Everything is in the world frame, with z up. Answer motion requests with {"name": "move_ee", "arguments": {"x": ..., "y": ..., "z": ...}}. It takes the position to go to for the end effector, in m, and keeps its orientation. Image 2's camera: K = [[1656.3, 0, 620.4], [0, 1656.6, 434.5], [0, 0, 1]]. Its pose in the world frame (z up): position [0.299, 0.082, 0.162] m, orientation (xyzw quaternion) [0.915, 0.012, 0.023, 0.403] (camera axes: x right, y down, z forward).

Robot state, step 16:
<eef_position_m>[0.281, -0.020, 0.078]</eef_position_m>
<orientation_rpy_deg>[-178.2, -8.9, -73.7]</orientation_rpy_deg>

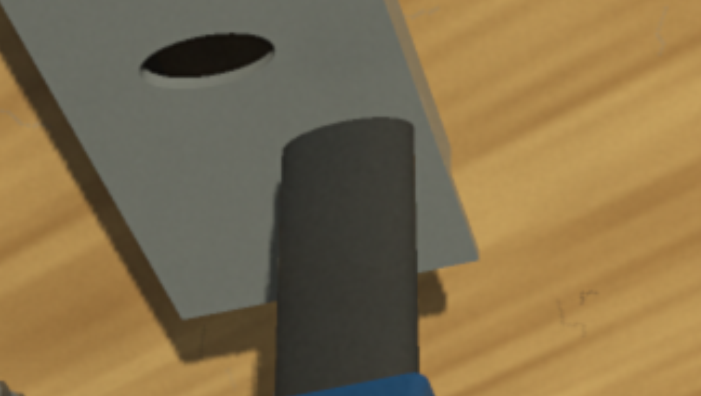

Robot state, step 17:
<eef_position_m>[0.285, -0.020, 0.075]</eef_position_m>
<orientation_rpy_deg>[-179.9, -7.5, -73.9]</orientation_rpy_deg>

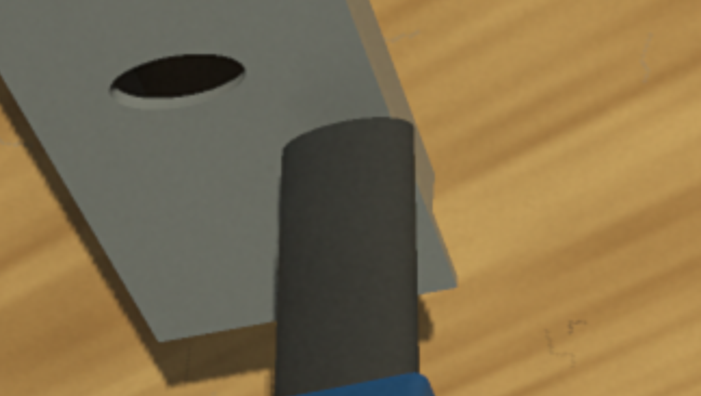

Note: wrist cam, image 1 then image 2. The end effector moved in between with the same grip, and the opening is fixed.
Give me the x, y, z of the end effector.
[0.285, -0.020, 0.075]
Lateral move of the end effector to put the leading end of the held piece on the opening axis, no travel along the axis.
{"name": "move_ee", "arguments": {"x": 0.270, "y": -0.016, "z": 0.075}}
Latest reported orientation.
[-179.9, -7.5, -73.9]
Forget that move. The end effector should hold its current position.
{"name": "move_ee", "arguments": {"x": 0.285, "y": -0.020, "z": 0.075}}
